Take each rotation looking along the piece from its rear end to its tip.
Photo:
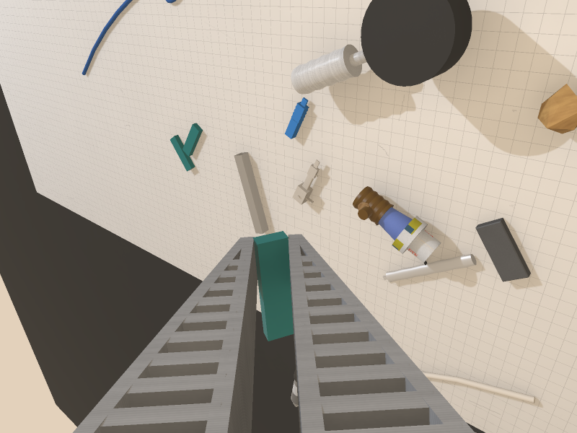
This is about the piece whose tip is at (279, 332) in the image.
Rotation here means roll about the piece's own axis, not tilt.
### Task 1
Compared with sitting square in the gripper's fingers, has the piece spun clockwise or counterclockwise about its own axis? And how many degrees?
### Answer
Counterclockwise, 18°
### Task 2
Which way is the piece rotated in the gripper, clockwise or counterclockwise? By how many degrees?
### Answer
Counterclockwise, 18°
